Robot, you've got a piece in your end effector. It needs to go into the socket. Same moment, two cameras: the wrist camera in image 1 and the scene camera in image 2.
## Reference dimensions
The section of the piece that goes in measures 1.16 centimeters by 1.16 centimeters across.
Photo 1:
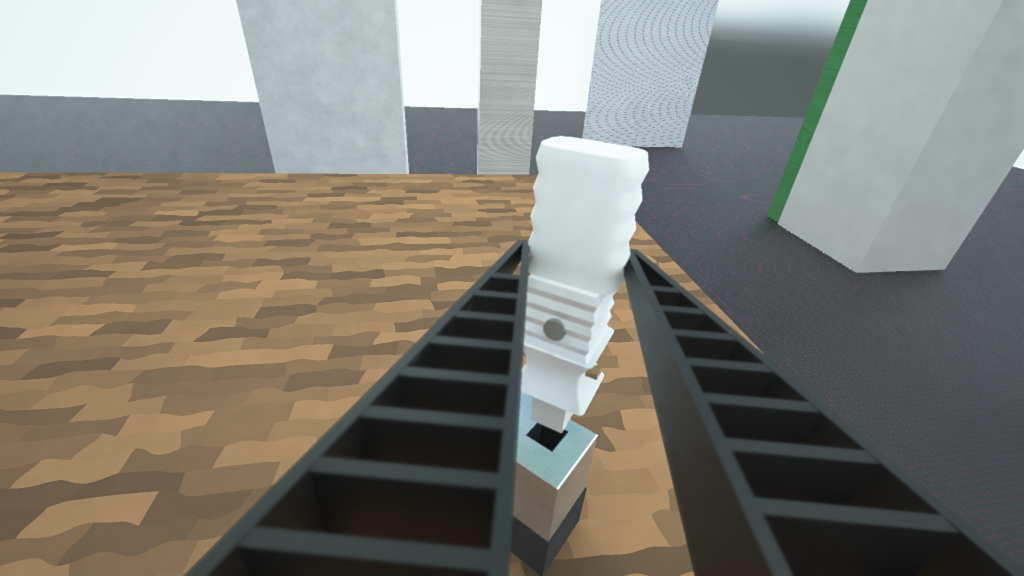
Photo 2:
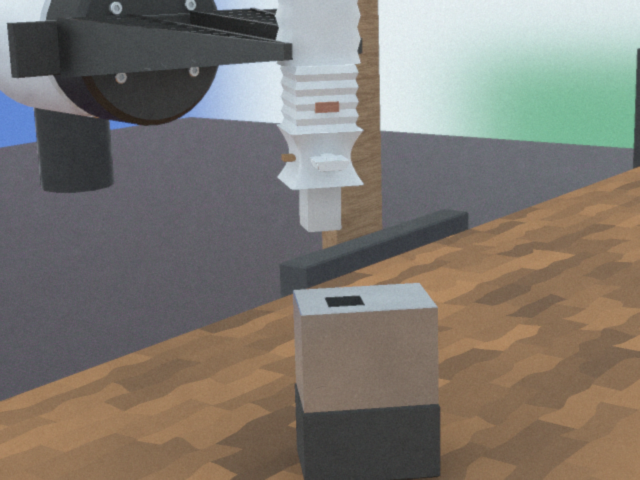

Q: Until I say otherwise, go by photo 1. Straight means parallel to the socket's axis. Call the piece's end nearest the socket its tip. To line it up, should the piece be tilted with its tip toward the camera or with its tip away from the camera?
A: Tilt it 2° with its tip away from the camera.

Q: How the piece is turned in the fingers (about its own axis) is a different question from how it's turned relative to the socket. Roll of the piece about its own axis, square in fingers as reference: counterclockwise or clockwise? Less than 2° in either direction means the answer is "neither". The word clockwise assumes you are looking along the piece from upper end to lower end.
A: clockwise

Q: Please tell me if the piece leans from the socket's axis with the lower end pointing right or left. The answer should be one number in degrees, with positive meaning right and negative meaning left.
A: 0

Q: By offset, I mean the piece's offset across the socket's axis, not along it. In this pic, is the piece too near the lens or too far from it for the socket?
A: Too near

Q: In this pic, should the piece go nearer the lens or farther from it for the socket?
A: Farther

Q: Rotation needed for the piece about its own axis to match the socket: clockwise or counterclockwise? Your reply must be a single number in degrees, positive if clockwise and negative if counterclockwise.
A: 9
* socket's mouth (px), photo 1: (547, 433)
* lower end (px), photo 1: (552, 415)
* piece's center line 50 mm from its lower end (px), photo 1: (571, 291)
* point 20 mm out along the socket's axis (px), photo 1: (552, 397)
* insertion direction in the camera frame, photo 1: [-0.06, 0.85, 0.53]
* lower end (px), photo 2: (320, 227)
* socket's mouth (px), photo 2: (344, 301)
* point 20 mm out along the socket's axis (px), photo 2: (343, 244)
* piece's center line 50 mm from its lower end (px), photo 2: (318, 81)
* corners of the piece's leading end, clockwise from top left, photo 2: (300, 224), (331, 222), (340, 229), (308, 232)
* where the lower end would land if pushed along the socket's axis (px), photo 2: (322, 293)
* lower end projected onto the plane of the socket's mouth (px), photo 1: (546, 460)

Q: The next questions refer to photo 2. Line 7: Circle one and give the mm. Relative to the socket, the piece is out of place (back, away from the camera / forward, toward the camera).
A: Back, away from the camera, 9.9 mm

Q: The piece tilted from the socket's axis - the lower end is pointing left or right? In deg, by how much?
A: left, 1°
